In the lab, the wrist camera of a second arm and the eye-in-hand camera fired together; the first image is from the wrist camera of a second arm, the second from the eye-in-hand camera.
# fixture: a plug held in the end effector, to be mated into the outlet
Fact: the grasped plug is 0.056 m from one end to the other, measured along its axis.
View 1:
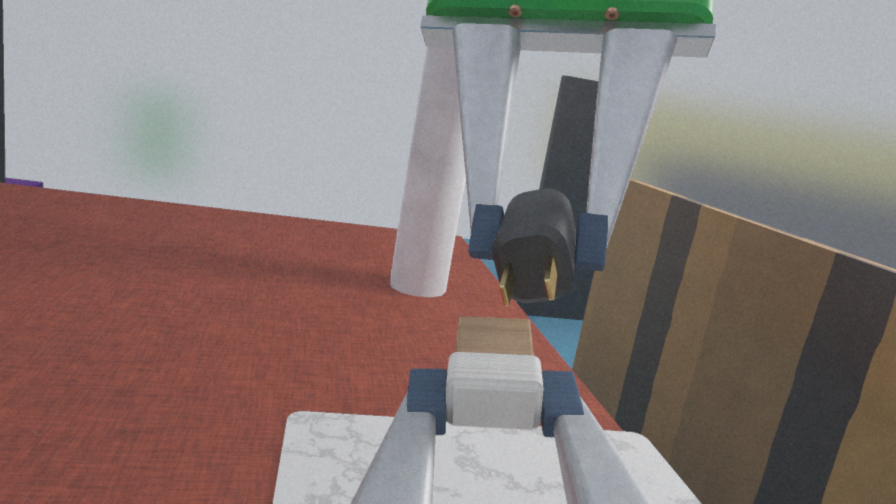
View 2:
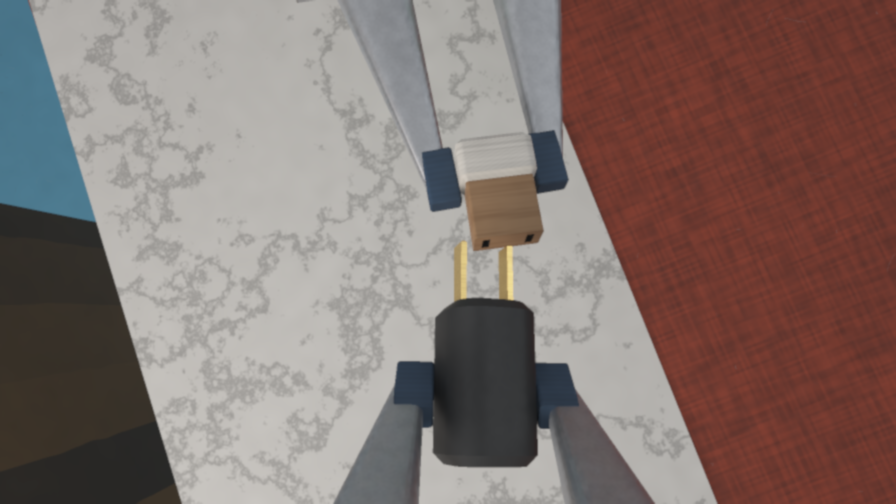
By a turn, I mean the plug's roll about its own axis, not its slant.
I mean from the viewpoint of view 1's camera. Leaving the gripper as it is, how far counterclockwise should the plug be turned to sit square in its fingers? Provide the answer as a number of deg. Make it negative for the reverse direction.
-16
